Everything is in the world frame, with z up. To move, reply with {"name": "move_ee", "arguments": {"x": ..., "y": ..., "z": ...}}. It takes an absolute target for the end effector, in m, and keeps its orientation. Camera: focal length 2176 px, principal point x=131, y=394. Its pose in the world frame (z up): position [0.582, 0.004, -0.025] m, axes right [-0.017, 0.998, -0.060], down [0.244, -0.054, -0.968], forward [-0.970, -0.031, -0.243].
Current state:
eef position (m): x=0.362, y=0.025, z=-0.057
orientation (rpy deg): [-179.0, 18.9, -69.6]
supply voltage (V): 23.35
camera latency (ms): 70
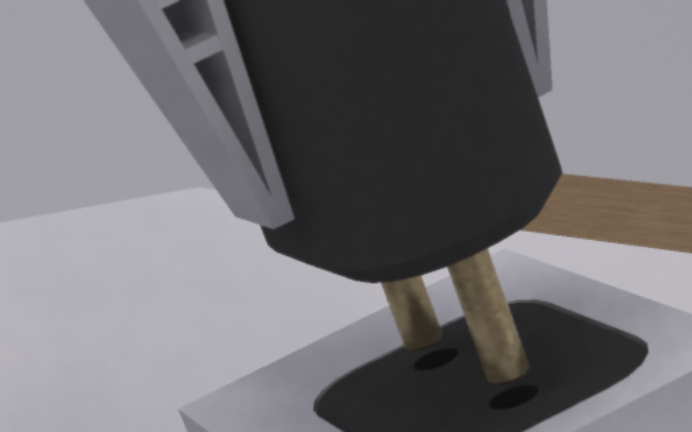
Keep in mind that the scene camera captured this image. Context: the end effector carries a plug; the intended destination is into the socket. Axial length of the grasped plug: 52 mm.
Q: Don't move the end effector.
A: {"name": "move_ee", "arguments": {"x": 0.362, "y": 0.025, "z": -0.057}}

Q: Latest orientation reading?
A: [-179.0, 18.9, -69.6]
